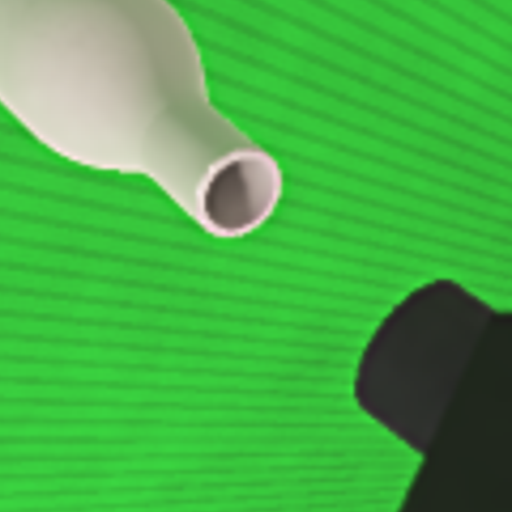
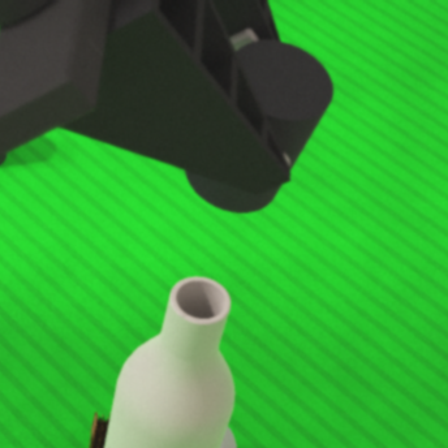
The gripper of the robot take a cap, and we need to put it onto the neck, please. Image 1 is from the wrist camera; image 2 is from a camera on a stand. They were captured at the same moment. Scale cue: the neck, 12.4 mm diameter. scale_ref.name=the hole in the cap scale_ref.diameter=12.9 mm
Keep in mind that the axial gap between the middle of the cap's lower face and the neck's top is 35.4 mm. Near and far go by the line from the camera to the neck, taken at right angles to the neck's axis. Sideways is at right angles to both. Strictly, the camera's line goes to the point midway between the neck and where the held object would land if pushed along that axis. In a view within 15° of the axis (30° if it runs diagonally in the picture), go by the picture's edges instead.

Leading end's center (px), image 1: (409, 346)
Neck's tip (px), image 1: (240, 194)
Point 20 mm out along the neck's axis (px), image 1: (332, 278)
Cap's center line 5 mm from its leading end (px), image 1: (442, 370)
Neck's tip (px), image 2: (200, 299)
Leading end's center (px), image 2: (230, 175)
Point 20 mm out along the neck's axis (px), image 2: (217, 235)
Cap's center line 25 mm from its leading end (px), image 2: (280, 80)
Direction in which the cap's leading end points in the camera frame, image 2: [-0.12, 0.52, 0.84]
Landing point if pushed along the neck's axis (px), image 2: (198, 295)
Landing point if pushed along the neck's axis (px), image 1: (235, 189)
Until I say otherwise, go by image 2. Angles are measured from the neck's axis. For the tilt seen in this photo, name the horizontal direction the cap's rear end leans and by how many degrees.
Right, 9°
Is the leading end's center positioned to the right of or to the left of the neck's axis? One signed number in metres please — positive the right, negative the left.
-0.0006
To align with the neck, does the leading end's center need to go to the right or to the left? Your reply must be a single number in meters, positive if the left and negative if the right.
-0.0006
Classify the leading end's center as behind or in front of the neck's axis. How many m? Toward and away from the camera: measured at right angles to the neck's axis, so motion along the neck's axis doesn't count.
Behind, 0.0010 m
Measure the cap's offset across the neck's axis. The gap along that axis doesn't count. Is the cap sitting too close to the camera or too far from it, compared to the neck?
Too far
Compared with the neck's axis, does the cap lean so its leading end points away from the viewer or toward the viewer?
Away
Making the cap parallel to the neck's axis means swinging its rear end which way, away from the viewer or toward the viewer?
Away
